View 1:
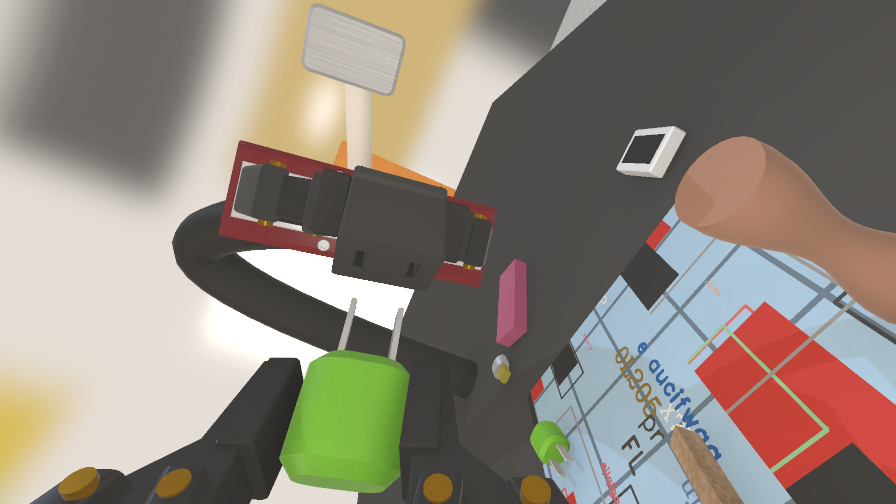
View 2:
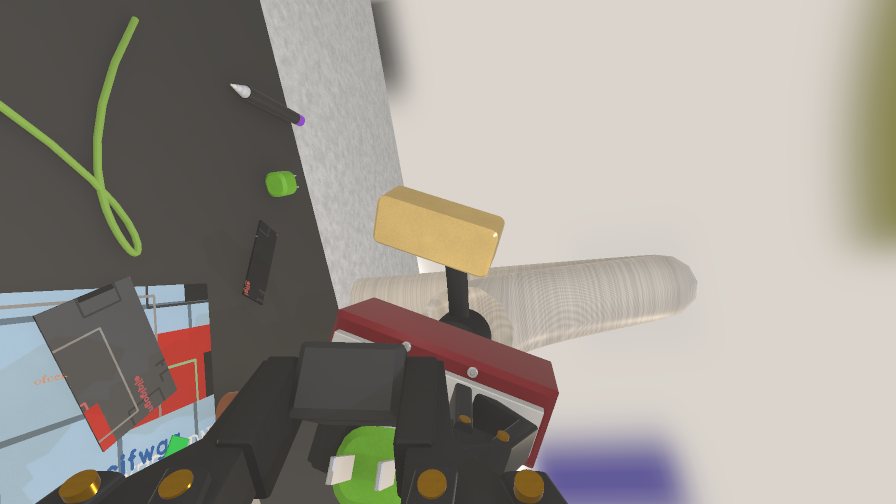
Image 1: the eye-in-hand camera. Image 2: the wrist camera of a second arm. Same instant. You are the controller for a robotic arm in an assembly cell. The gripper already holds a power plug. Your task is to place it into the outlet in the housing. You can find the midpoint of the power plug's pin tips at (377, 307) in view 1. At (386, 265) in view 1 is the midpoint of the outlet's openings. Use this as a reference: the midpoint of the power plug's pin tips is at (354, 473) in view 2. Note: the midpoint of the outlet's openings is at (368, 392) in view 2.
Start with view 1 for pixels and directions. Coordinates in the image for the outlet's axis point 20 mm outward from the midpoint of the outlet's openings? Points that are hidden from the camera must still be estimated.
(374, 345)

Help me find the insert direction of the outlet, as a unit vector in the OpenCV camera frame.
[0.03, -0.80, 0.59]

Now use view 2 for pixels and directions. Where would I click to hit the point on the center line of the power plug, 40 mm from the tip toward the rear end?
(389, 464)

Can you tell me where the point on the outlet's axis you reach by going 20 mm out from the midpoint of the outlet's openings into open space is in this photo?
(381, 401)

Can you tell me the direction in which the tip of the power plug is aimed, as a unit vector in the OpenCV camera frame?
[-0.09, -0.44, -0.89]

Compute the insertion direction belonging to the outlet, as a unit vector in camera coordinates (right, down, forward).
[-0.02, -0.46, -0.89]

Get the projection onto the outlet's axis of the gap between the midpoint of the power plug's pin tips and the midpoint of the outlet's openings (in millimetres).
1 mm

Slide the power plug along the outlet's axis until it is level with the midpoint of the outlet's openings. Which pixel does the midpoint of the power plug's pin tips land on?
(353, 473)

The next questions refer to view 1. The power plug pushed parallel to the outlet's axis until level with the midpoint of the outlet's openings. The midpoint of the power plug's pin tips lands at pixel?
(377, 303)

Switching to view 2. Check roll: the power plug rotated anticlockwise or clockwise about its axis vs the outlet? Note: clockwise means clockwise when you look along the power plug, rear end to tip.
Anticlockwise

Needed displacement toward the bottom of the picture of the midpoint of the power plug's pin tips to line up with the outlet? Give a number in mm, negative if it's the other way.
-19

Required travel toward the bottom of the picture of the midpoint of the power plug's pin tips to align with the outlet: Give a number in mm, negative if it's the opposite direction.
-19

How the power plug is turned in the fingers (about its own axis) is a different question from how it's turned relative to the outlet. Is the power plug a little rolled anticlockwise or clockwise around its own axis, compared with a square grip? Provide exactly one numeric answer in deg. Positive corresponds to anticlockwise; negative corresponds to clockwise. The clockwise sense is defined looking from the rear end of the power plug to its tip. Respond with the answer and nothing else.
-15

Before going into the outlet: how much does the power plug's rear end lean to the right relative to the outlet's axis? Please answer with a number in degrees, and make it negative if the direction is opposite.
4

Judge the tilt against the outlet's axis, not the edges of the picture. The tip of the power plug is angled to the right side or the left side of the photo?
It is angled to the left side.

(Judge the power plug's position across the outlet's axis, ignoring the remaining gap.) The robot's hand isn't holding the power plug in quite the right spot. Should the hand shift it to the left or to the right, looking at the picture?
It should shift it to the right.

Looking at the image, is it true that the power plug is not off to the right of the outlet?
Yes

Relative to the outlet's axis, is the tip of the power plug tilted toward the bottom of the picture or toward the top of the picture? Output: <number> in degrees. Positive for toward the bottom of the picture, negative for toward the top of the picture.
1

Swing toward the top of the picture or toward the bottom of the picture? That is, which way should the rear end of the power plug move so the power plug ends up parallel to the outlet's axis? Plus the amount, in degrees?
Down, 1°

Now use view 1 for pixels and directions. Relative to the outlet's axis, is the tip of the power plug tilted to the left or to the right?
Right
